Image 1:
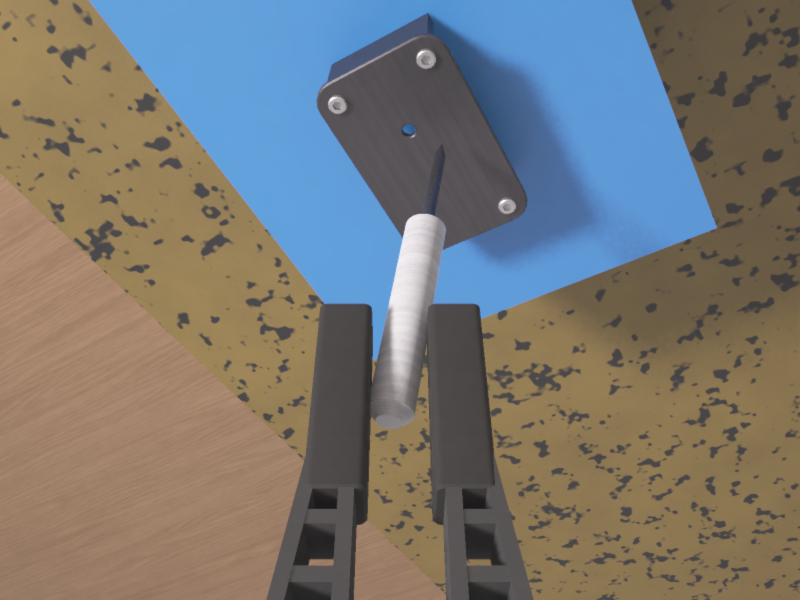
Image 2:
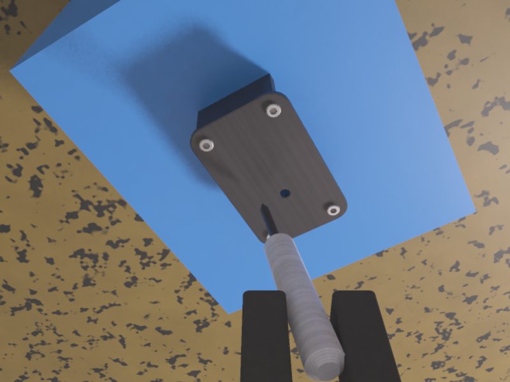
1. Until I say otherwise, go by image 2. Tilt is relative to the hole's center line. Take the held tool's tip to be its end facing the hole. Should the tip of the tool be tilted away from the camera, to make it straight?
No
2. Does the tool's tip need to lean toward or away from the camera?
It needs to lean toward the camera.
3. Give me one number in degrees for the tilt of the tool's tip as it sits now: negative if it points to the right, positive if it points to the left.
+8°
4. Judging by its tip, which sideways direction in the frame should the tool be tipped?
Right
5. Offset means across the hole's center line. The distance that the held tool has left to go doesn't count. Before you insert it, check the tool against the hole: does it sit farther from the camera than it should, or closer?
Closer
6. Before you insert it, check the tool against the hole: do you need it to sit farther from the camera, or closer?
Farther
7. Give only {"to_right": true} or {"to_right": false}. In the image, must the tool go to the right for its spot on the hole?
{"to_right": true}
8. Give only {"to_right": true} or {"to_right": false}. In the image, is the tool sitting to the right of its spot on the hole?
{"to_right": false}
